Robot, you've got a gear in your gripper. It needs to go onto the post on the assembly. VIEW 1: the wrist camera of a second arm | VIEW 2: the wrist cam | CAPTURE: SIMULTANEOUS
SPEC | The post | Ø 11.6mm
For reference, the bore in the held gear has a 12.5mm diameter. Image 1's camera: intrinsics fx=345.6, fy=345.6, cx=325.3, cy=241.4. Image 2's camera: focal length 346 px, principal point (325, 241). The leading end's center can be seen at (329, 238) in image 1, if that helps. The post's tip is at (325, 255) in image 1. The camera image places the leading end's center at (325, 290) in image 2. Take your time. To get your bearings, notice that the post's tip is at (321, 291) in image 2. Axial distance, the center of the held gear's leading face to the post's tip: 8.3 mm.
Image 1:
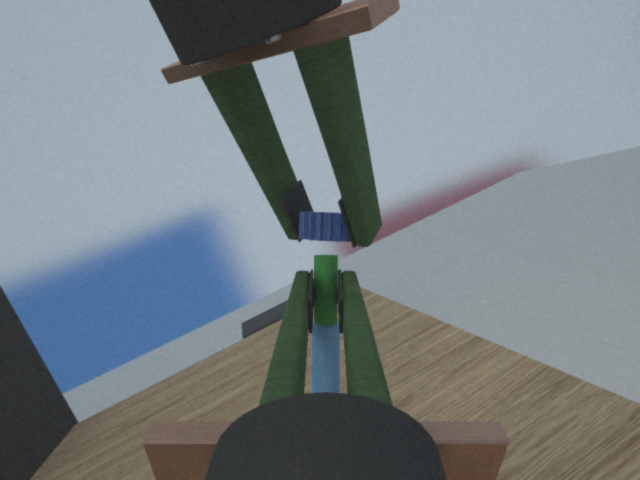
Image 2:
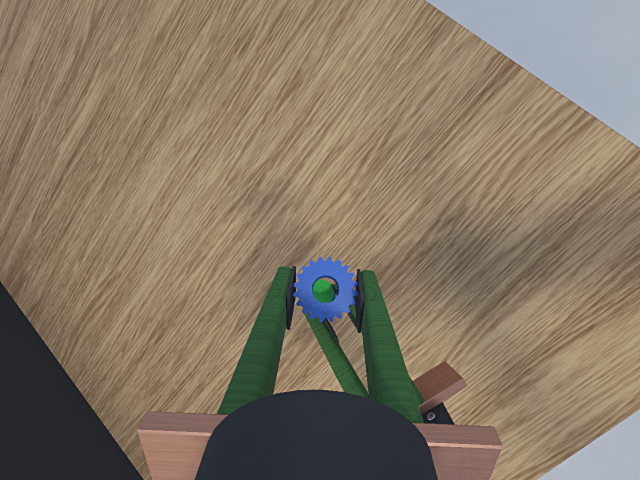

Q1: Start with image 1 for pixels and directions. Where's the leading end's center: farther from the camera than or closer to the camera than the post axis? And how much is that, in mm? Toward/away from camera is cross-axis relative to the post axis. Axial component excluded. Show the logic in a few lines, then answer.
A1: Leading end at (329, 238), post at (325, 255)
Gap along the axis ≈ 8.3 mm
Pushed straight on, it lands at (329, 256)
Its miss has a component of 0.3 px closer to the camera
Scale that way ≈ 0.24 px/mm
Offset = 0.3 / 0.24 = 1.2 mm
So: closer, 1.2 mm

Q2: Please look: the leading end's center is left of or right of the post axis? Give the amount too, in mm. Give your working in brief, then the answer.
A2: Leading end at (329, 238), post at (325, 255)
Gap along the axis ≈ 8.3 mm
Pushed straight on, it lands at (329, 256)
Its miss has a component of 3.9 px right
Scale that way ≈ 2.08 px/mm
Offset = 3.9 / 2.08 = 1.9 mm
So: right, 1.9 mm

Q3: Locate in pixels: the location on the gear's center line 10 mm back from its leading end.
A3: (330, 217)

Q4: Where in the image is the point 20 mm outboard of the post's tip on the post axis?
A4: (325, 214)

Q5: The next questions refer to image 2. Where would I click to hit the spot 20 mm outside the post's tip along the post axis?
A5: (319, 288)

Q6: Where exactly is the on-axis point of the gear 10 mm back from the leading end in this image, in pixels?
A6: (325, 289)

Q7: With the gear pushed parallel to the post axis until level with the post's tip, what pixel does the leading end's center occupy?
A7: (326, 291)
